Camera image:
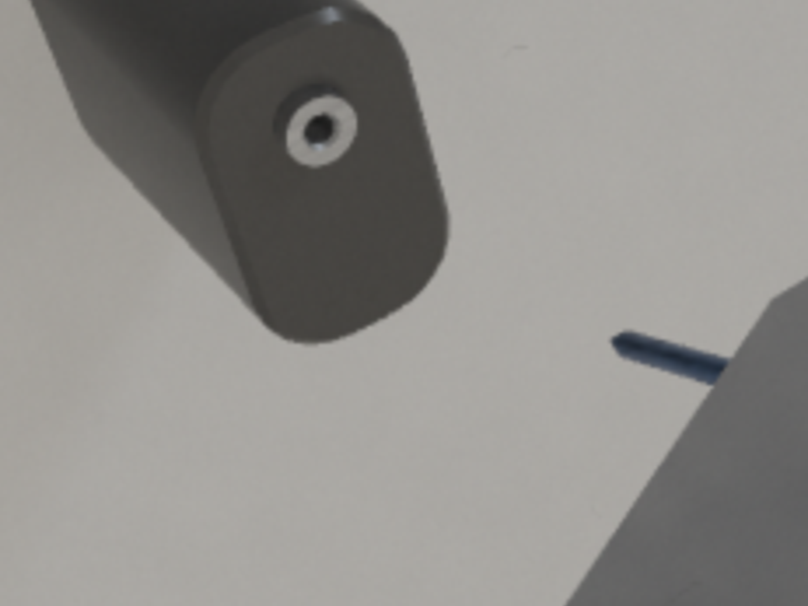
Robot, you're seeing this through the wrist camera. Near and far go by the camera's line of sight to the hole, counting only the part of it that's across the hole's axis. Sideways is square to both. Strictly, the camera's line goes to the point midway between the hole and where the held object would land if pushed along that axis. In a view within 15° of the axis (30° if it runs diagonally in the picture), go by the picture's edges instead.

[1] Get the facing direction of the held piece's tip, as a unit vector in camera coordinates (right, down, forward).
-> [-0.52, -0.16, 0.84]

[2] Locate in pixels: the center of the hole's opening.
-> x=321, y=131

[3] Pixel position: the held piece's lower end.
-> x=611, y=340

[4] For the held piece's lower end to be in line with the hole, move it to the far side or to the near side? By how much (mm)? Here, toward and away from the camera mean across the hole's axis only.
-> 0 mm

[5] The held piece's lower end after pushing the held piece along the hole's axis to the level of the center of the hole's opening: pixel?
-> x=352, y=106

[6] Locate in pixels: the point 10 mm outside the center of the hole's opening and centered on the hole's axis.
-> x=388, y=193

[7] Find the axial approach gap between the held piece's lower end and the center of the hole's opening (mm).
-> 35

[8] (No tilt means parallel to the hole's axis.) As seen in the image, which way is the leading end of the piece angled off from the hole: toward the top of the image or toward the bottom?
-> bottom

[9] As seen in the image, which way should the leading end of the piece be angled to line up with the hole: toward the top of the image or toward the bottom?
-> top

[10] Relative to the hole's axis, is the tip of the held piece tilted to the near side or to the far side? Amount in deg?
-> 27° to the far side

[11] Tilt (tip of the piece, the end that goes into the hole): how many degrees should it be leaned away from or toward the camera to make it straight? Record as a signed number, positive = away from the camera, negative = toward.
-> -27°
